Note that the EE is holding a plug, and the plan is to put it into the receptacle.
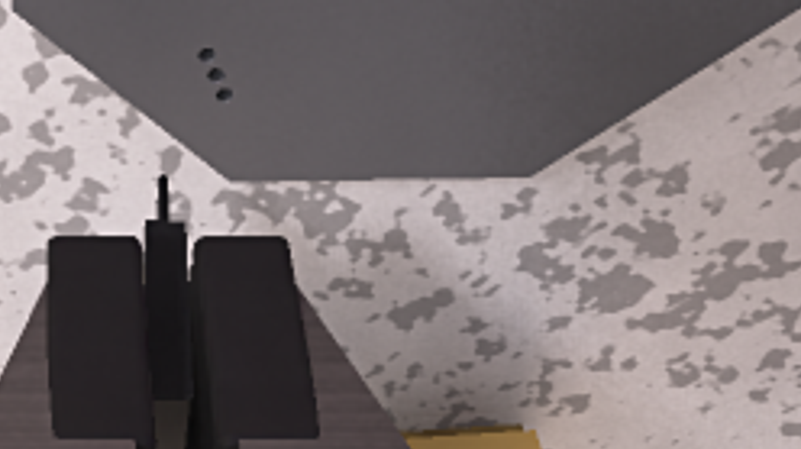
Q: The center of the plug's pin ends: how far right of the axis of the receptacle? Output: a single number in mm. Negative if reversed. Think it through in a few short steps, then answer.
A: Leading end at (161, 200), receptacle at (216, 75)
Gap along the axis ≈ 8.3 mm
Pushed straight in, it lands at (156, 142)
Its miss has a component of 67.4 px left
Scale that way ≈ 10.59 px/mm
Offset = 67.4 / 10.59 = 6.4 mm
=> -6.4

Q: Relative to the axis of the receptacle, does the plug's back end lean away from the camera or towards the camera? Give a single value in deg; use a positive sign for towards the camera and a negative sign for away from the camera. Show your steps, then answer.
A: If it were straight, the plug would be seen about 43° from end-on
It's seen about 39° from end-on
Its back end leans 43 - 39 = 4° towards the camera, so its leading end points away from the camera
=> +4

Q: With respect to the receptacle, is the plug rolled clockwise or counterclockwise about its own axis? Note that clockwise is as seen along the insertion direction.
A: clockwise

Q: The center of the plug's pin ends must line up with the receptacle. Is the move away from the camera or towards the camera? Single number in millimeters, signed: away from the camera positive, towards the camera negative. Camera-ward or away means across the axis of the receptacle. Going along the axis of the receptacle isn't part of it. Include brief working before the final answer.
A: Leading end at (161, 200), receptacle at (216, 75)
Gap along the axis ≈ 8.3 mm
Pushed straight in, it lands at (156, 142)
Its miss has a component of 59.0 px away from the camera
Scale that way ≈ 8.17 px/mm
Offset = 59.0 / 8.17 = 7.2 mm
=> -7.2

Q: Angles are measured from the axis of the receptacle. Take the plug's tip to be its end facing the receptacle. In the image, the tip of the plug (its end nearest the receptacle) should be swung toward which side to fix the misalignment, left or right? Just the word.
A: left

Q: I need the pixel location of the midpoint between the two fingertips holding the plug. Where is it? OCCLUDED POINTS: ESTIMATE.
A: (160, 319)

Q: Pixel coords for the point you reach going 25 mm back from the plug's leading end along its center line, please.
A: (166, 401)

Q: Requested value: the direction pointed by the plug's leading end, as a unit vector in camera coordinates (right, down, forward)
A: [0.05, -0.64, 0.76]

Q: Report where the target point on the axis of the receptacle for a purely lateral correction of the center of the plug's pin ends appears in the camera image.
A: (224, 133)

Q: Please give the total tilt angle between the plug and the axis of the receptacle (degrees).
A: 4 degrees
